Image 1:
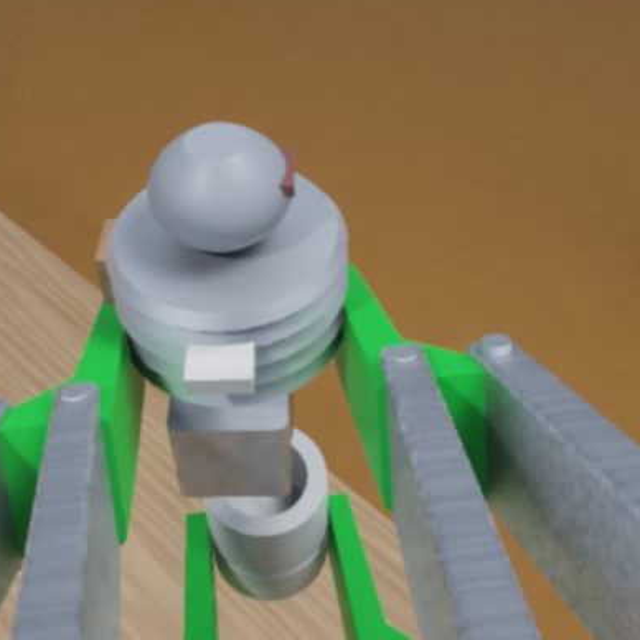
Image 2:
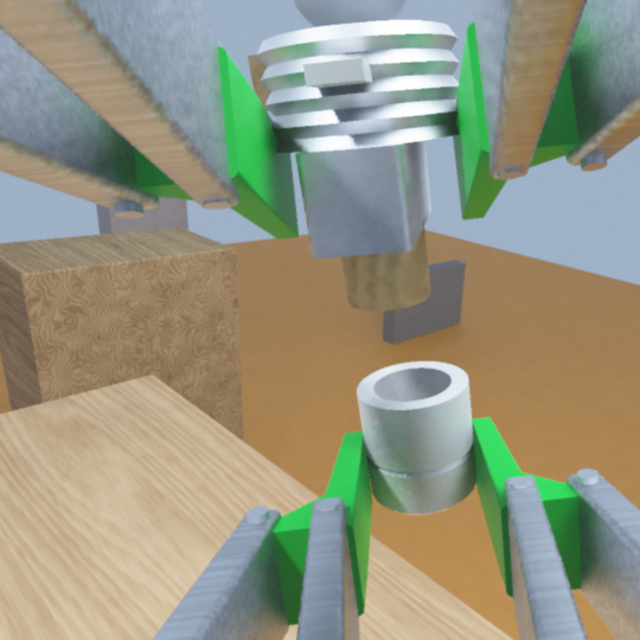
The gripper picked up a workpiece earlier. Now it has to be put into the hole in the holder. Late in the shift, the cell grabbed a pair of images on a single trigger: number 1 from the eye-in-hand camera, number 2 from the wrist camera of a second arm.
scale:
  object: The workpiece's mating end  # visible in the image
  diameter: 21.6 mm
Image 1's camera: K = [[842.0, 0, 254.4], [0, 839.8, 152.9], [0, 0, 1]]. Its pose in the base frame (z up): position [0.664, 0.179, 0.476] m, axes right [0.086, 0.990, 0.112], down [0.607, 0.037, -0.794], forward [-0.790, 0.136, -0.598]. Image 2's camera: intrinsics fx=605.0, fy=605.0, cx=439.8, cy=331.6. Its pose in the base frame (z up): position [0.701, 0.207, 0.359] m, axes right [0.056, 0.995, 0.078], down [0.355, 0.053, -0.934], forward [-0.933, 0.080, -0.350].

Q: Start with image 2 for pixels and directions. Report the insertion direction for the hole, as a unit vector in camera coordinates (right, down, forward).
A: [0.09, 0.94, 0.34]
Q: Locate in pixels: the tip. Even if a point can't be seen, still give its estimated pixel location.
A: (389, 298)
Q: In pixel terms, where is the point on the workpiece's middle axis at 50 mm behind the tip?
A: (363, 92)
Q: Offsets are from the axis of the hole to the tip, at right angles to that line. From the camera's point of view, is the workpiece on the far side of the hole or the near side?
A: The near side
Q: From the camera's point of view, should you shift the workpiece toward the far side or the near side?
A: The far side
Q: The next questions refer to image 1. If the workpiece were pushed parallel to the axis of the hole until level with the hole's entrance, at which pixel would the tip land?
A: (253, 495)
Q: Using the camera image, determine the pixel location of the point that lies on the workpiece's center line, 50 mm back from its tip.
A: (229, 273)
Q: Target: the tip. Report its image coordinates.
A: (246, 429)
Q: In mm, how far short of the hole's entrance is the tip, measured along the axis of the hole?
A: 27 mm
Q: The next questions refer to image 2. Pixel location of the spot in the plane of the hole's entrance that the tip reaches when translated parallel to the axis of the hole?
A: (401, 392)
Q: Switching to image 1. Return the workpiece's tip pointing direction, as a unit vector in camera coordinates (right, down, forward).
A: [0.06, 0.80, 0.60]
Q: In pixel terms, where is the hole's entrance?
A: (263, 475)
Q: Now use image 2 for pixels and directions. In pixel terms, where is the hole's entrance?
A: (412, 383)
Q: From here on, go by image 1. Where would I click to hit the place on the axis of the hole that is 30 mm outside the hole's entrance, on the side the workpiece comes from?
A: (257, 401)
